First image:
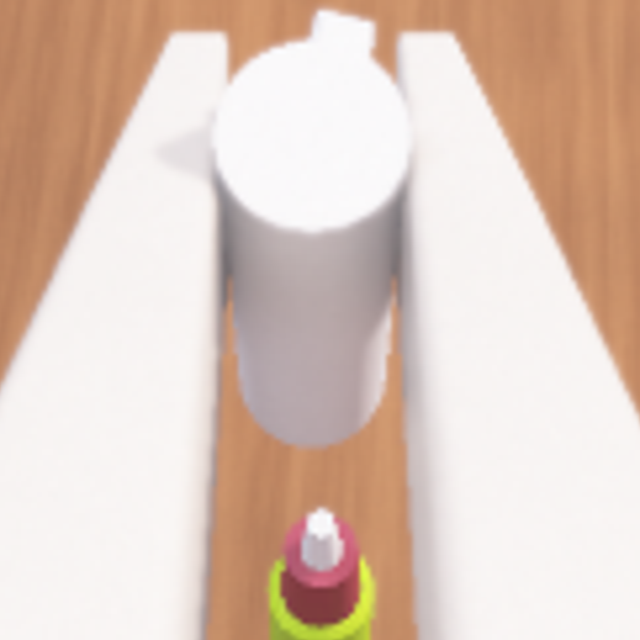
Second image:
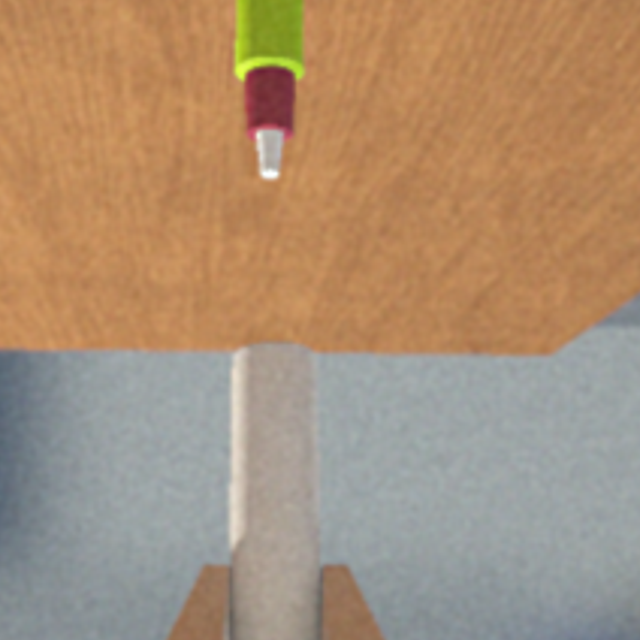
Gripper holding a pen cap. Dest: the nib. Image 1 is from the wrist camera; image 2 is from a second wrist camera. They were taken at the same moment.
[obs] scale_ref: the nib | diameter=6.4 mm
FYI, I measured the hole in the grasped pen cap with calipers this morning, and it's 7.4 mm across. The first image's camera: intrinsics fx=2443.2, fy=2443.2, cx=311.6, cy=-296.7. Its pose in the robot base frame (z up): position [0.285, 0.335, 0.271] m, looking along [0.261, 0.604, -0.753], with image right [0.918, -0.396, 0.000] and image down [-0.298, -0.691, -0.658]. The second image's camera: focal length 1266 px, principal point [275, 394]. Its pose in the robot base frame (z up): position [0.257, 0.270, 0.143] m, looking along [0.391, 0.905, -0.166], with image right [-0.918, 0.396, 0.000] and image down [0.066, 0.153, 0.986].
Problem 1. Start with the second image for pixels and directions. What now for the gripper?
Swing the pen cap's tail end 12 deg to the far side, pivoting on its leading end. Move the pen cap 0.0007 m left and 0.0013 m to the near side. Then push it straight on.
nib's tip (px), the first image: [321, 523]
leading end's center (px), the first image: [312, 374]
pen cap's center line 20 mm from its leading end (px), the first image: [312, 292]
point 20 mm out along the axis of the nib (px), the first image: [322, 406]
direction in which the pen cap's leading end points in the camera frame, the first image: [0.00, 0.49, 0.87]
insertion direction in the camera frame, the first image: [0.00, 0.66, 0.75]
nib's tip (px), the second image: [269, 173]
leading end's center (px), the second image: [275, 356]
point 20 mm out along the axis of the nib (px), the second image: [269, 336]
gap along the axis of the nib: 0.0221 m
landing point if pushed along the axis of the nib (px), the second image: [275, 177]
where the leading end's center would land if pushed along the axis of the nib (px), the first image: [312, 506]
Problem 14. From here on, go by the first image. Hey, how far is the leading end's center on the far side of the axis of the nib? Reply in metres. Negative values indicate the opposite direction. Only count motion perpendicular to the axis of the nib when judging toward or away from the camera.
0.0013
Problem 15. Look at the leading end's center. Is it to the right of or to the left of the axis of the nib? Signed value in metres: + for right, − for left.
-0.0007
